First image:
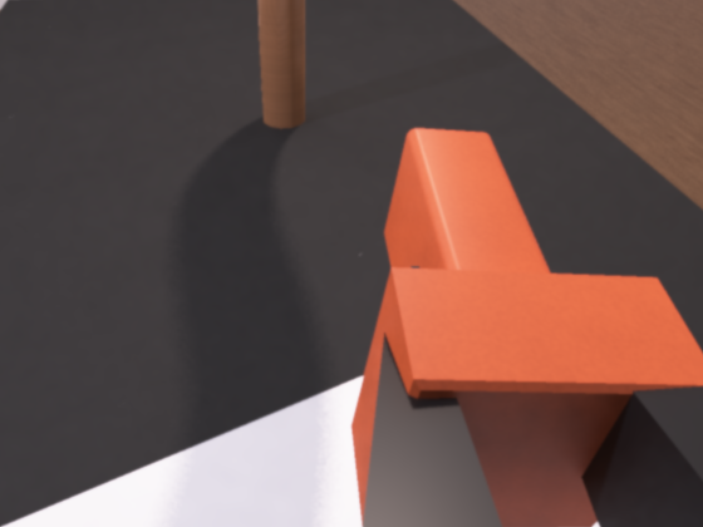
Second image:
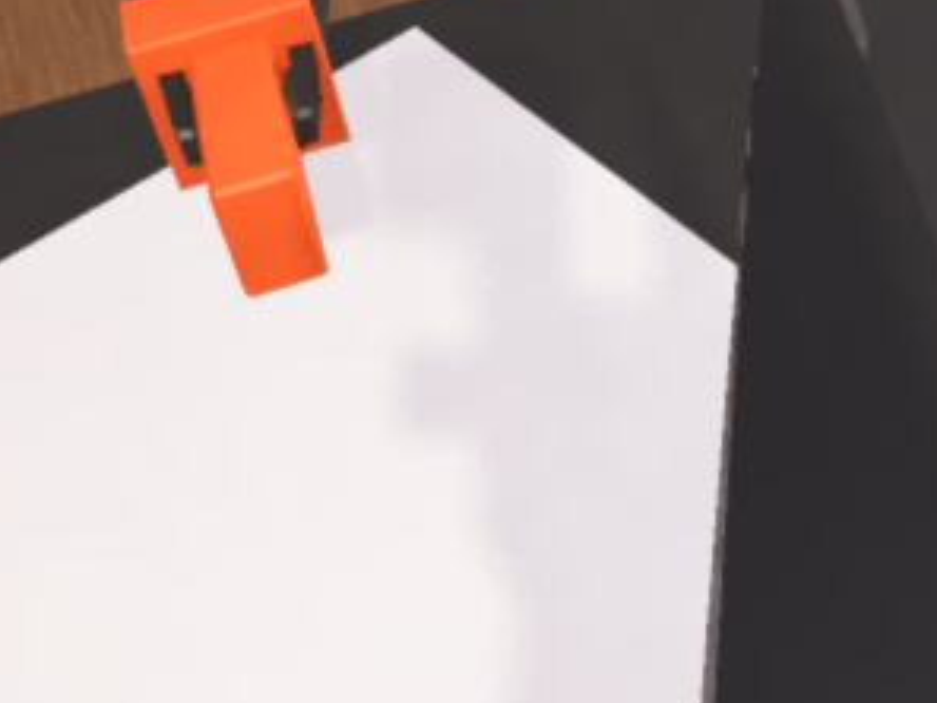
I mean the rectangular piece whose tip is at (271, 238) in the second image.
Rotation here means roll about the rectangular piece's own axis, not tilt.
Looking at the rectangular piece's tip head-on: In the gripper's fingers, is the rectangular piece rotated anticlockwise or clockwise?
Anticlockwise

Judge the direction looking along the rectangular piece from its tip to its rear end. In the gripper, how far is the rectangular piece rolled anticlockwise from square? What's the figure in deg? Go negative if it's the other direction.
5.6

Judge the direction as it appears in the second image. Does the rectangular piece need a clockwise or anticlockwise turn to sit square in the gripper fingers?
Clockwise

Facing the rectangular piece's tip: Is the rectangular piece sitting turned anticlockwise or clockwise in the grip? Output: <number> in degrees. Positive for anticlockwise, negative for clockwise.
5.6

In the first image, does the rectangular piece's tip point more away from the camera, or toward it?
Away
